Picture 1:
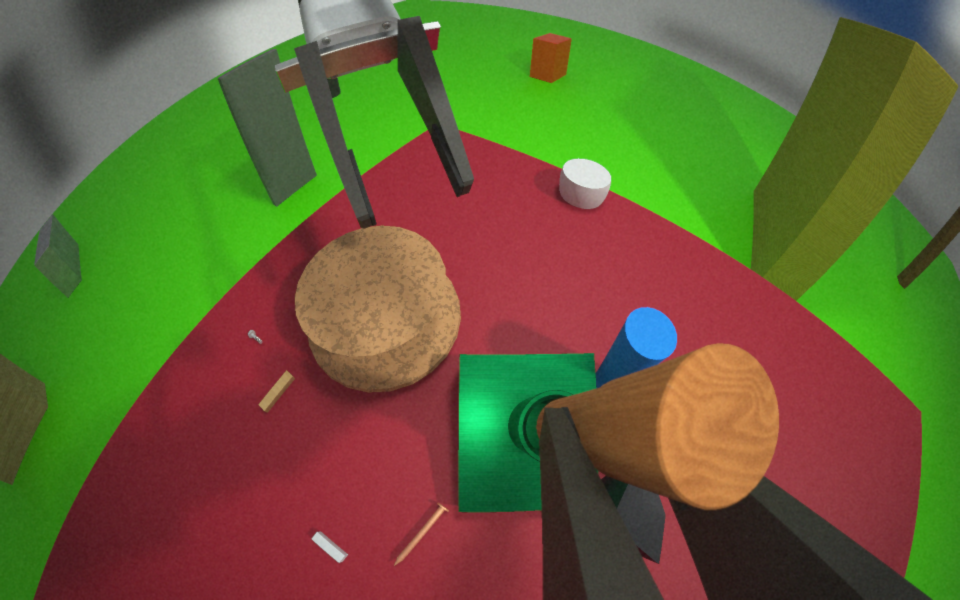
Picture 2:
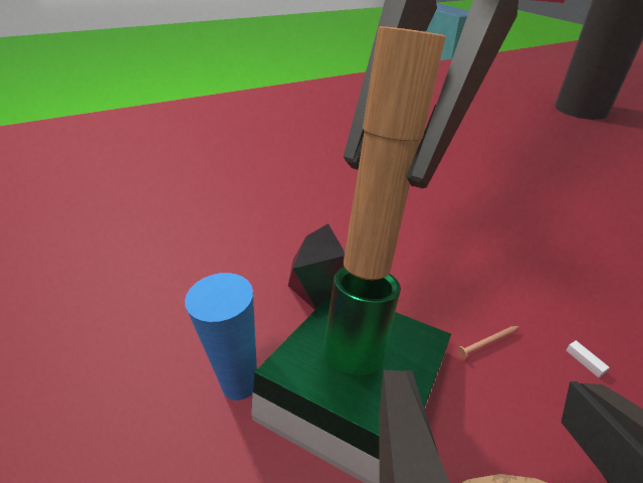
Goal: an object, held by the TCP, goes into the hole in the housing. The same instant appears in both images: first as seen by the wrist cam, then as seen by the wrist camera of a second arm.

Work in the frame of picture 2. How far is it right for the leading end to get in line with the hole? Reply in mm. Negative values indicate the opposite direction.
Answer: 2
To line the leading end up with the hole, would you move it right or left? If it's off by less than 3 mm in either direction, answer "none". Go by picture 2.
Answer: none
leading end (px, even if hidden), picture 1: (563, 425)
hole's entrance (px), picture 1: (555, 427)
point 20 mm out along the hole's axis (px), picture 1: (565, 428)
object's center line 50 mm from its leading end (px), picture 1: (599, 427)
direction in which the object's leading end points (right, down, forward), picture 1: [-0.01, 0.33, 0.94]
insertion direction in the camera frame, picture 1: [-0.01, 0.33, 0.94]
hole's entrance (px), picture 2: (367, 281)
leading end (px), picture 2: (366, 268)
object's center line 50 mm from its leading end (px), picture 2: (383, 181)
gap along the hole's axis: 8 mm
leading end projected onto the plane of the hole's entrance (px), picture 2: (364, 281)
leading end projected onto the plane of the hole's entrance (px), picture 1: (559, 425)
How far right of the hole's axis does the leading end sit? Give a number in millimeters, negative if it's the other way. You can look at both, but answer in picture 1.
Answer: 2
